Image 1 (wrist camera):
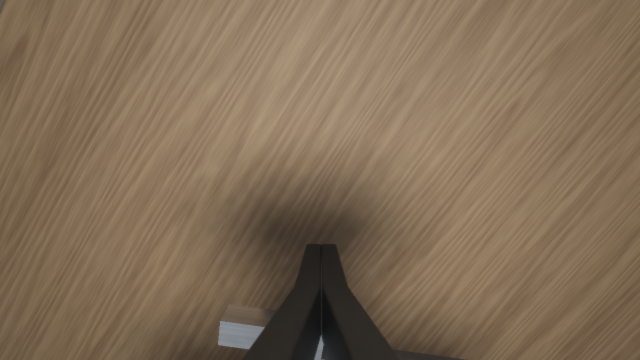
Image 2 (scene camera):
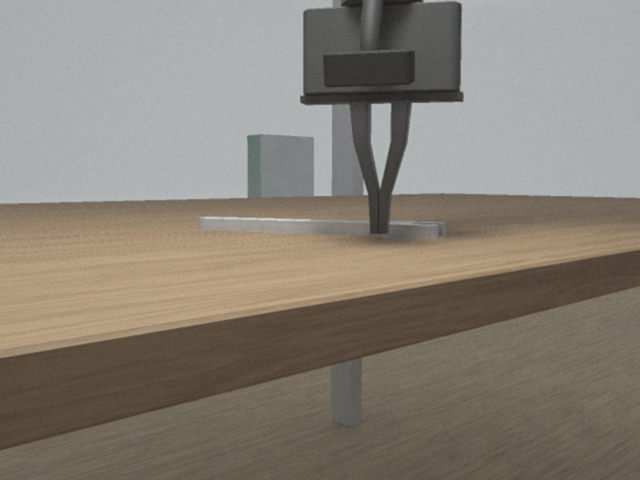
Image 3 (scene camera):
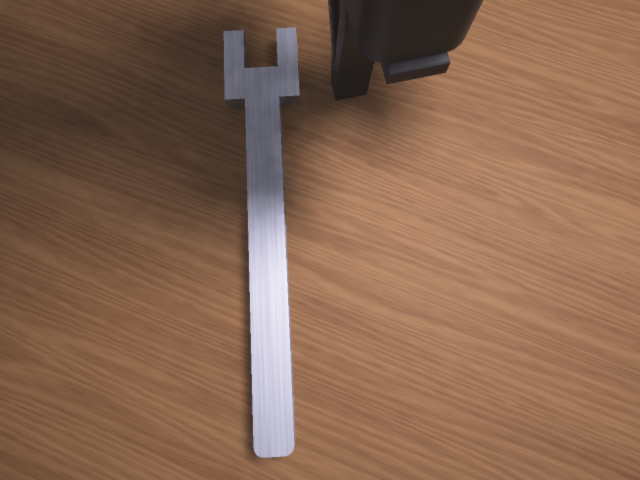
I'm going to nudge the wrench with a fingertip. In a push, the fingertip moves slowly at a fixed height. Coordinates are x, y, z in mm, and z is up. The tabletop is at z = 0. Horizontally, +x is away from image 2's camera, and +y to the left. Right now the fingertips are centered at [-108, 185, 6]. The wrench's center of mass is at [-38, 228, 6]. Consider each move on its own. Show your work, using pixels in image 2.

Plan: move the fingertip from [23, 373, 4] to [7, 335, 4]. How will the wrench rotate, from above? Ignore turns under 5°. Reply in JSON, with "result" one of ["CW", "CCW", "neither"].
Center of mass: [324, 227]
Path: [175, 223] to [211, 224]
Looking along the push, its line passes 1 mm right of the center of mass.
That leaves almost no lever to turn it.
Answer: {"result": "neither"}

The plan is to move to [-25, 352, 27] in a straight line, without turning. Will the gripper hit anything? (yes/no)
Path of the gripper's tip: [379, 233] to [186, 202]
Height above the table: 6 mm to 27 mm
Nothing is in the way.
Answer: no

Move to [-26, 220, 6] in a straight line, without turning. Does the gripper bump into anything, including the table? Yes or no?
Path of the gripper's tip: [379, 233] to [332, 225]
Height above the table: 6 mm to 6 mm
After 43 mm, a finger hits the wrench at [363, 222].
Answer: Yes
